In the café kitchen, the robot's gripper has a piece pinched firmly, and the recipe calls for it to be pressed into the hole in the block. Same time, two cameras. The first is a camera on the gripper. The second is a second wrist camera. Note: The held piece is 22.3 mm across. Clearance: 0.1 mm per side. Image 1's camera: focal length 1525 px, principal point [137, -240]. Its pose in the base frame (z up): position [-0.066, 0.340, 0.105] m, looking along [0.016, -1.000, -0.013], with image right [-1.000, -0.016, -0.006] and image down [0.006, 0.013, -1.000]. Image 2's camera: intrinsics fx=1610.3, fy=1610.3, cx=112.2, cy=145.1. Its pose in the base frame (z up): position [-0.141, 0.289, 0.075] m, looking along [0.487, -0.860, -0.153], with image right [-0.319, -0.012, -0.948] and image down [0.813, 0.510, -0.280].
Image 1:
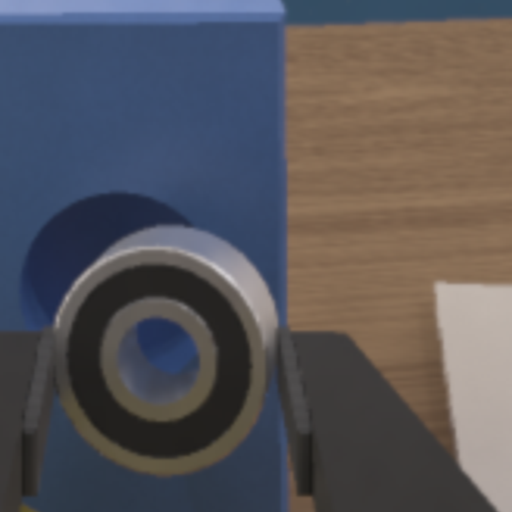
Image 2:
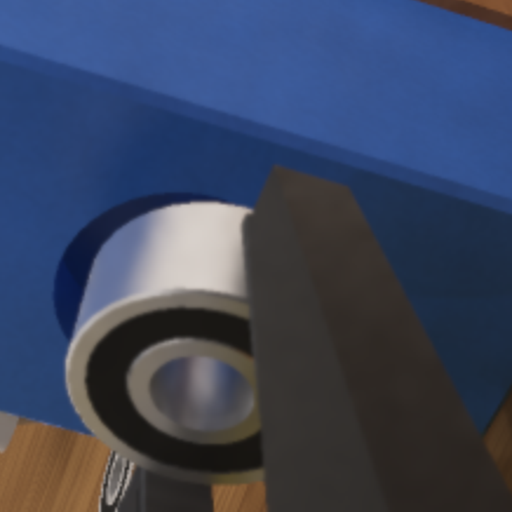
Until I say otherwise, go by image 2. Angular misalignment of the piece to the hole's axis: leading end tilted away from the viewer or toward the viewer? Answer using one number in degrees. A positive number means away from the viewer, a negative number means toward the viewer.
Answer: -6.7

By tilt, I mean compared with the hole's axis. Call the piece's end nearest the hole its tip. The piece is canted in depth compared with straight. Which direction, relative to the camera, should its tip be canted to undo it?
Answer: Away from the camera

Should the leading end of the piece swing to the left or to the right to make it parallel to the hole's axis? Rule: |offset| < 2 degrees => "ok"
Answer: left

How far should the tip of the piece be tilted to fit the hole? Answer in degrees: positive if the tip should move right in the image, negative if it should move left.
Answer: -9.9°

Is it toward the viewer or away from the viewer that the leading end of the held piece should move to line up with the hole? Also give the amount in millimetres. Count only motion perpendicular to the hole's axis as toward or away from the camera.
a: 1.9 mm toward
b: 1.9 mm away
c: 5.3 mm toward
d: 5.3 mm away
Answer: d
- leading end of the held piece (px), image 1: [175, 332]
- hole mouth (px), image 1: [118, 291]
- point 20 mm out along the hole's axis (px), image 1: [113, 364]
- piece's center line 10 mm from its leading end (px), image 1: [158, 359]
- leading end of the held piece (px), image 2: [217, 304]
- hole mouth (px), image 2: [176, 296]
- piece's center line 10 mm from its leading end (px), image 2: [202, 390]
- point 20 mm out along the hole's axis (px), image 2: [181, 443]
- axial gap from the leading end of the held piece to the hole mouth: 8.8 mm
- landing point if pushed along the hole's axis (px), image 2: [213, 246]
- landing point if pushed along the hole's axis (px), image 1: [174, 302]

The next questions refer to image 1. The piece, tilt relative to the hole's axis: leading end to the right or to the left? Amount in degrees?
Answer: 10.1 degrees right

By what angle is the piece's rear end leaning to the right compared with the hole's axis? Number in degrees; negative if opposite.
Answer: -10.1

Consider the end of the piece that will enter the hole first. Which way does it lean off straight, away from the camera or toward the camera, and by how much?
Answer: Away from the camera, 6.4°

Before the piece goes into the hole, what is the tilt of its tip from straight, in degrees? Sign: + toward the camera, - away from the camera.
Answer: -6.4°
